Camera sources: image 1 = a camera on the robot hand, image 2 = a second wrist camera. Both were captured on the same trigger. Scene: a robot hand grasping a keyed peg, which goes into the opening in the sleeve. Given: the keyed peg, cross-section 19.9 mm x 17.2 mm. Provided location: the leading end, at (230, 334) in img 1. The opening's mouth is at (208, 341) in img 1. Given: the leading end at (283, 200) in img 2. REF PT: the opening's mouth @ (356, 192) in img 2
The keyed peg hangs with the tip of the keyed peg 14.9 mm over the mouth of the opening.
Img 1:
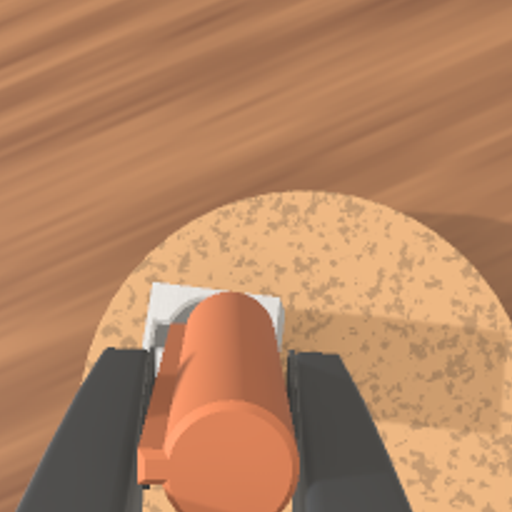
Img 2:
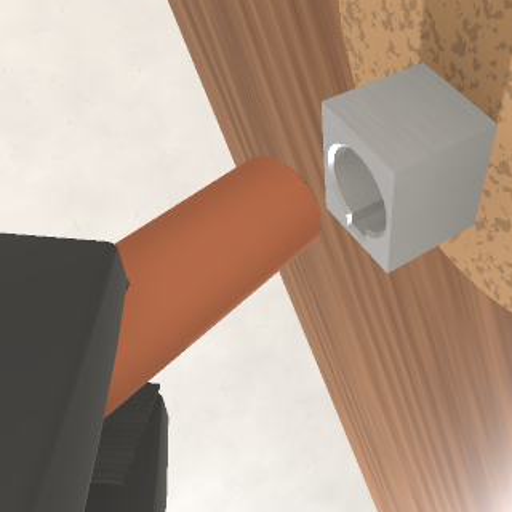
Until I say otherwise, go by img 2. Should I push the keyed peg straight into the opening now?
Not yet. Swing the keyed peg's rear end 10° toward the top of the picture and 20° to the far side, pivoting on its leading end. Roll it 5° clockwise, as seen from its rear end. Shift the keyed peg 4.0 mm toward the bottom of the picture and 4.4 mm to the far side. Then guide it straight in.
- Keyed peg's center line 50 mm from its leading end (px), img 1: (230, 419)
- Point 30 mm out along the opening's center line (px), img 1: (188, 320)
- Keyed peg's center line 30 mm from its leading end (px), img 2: (143, 303)
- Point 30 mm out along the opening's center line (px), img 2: (207, 262)
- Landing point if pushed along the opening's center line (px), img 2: (355, 167)
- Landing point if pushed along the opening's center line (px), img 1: (237, 343)
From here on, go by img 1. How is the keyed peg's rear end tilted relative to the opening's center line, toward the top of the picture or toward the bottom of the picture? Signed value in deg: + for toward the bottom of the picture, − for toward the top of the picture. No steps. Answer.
21
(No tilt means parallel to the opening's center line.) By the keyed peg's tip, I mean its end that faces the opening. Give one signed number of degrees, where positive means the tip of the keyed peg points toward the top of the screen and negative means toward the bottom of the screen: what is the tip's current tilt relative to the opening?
21
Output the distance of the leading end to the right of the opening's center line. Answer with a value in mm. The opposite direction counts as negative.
6.0
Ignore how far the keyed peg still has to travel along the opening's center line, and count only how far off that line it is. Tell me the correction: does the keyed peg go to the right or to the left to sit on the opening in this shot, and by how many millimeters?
To the left, 6.0 millimeters
